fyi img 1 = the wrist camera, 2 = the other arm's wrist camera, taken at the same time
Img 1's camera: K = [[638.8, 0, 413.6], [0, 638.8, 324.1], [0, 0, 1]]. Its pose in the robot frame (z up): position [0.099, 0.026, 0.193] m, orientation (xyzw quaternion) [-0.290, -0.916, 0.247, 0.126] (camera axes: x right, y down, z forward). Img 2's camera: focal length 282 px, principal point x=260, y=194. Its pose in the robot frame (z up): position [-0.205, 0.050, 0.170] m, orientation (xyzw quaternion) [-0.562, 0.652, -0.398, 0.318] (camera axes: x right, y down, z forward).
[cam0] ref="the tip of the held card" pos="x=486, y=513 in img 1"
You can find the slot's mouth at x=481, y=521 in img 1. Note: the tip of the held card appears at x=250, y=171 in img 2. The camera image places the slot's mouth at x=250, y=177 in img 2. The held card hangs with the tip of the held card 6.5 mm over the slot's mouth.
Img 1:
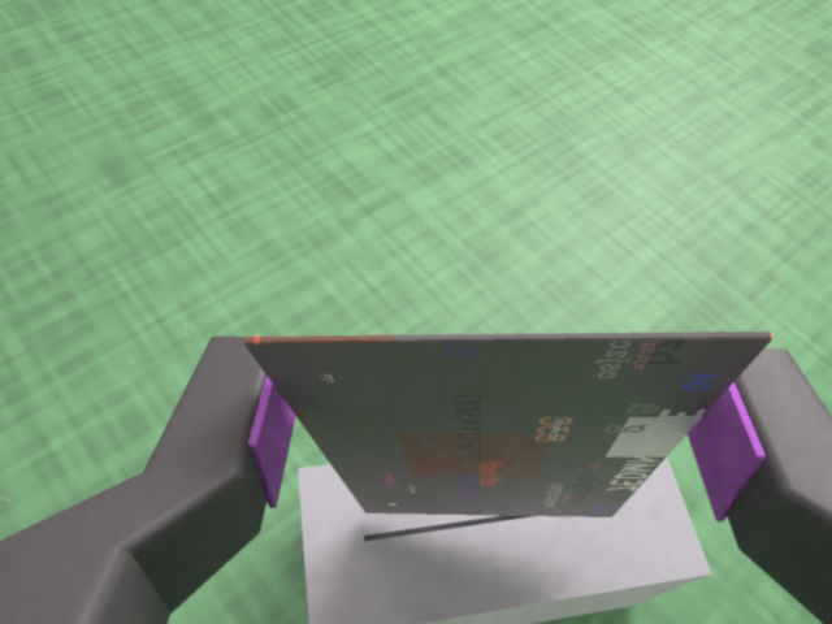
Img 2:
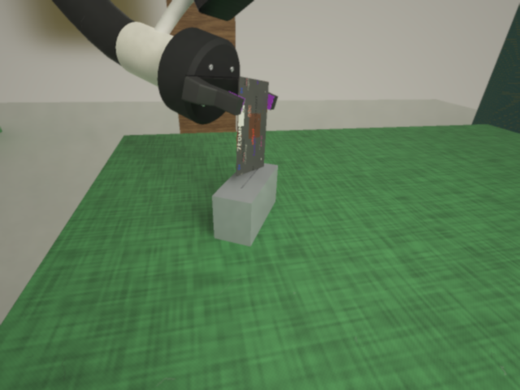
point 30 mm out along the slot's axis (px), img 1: x=509, y=479
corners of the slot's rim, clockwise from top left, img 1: x=367, y=534, x=588, y=502, x=589, y=508, x=368, y=540
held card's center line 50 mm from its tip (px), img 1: x=491, y=444
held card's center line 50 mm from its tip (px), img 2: x=253, y=119
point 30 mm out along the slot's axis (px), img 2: x=251, y=148
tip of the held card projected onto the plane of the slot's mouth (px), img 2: x=250, y=177
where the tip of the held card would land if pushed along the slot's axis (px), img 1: x=481, y=521
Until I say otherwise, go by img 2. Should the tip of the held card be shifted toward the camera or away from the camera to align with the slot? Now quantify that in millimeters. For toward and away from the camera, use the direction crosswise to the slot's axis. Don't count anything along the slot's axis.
0.0 mm
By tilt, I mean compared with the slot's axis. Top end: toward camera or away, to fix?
toward
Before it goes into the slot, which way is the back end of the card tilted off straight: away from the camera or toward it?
The back end is tilted 10.5° away from the camera.
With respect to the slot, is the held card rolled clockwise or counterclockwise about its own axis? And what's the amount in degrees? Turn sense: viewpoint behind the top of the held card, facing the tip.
clockwise, 11.3°
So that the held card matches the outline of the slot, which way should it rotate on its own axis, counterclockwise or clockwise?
counterclockwise
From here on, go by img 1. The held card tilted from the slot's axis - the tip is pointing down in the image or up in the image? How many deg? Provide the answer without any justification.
up, 3.6°
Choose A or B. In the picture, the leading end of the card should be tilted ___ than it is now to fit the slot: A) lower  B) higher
A
